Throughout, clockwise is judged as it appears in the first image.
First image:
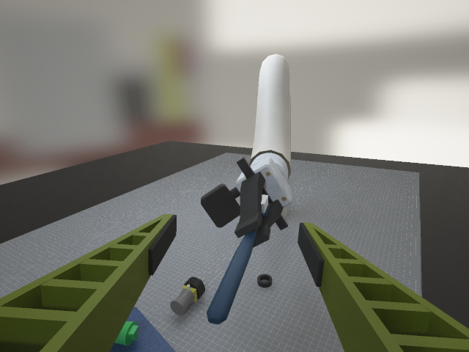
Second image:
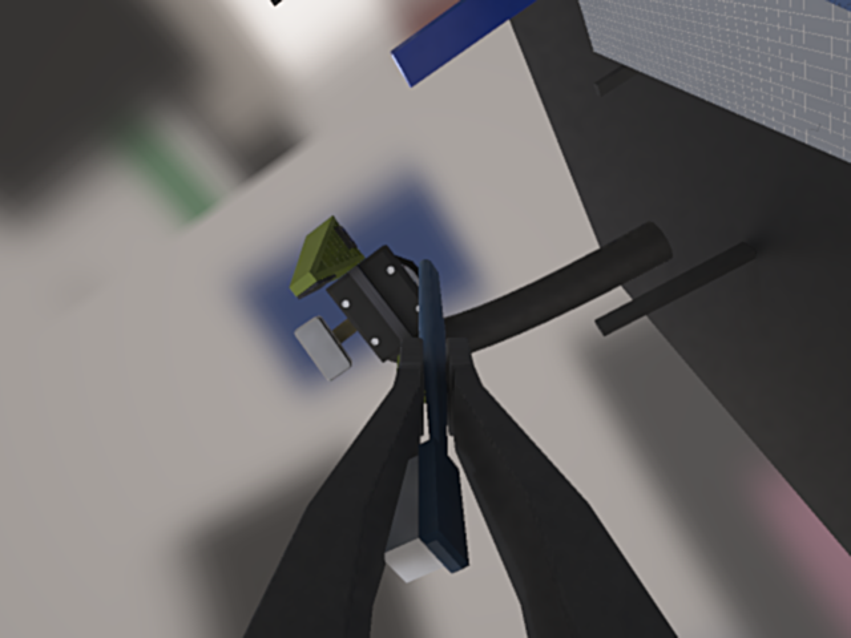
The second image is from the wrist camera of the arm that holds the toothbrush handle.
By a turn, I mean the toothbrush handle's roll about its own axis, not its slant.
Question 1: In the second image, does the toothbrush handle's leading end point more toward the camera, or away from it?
Away
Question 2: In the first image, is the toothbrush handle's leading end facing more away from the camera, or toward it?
Toward
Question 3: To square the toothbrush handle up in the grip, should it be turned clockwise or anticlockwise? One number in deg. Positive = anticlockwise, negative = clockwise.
32
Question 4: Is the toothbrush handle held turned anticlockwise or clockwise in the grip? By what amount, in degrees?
32 degrees clockwise
